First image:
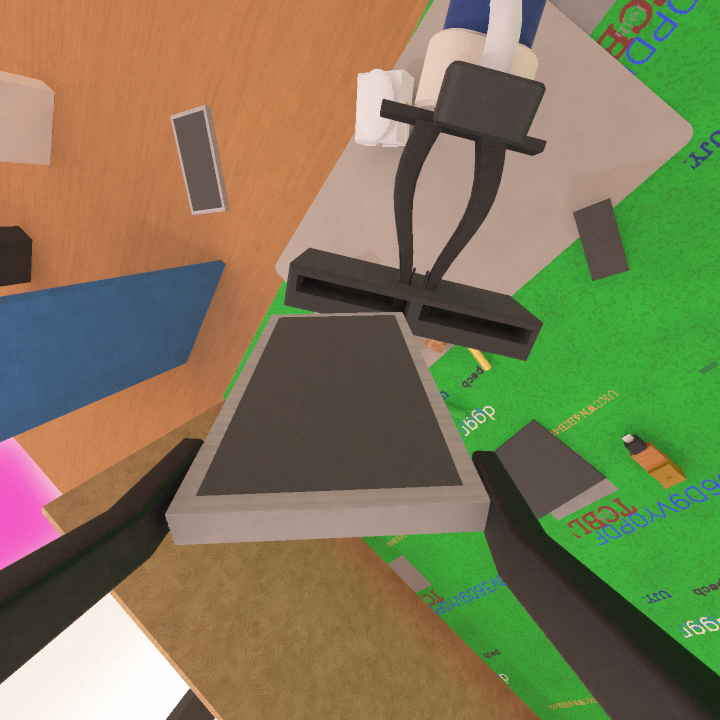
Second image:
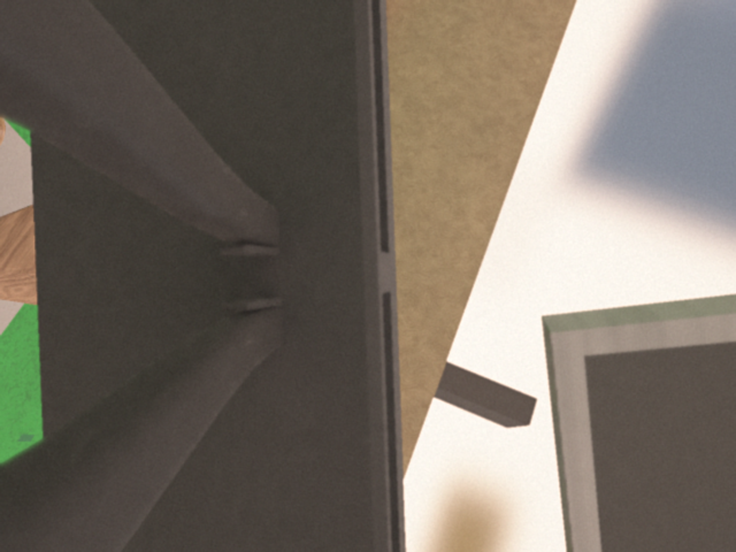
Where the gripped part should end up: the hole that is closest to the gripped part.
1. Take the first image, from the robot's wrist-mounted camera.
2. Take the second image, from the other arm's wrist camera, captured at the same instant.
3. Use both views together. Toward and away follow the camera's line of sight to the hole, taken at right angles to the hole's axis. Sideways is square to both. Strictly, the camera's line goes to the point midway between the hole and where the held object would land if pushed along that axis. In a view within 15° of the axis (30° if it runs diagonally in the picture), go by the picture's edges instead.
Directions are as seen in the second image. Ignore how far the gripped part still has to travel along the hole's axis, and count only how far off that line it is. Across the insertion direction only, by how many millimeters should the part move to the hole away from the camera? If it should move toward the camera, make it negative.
-8.0 mm
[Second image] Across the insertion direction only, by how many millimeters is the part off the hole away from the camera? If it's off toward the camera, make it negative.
+8.0 mm
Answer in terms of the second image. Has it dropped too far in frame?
Yes
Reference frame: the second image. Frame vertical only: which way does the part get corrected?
Toward the top
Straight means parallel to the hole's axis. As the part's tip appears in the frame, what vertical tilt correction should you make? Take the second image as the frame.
Tip tilted up
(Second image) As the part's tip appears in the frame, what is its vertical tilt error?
Tip tilted down
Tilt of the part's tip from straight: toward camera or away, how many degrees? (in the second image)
Away, 3°
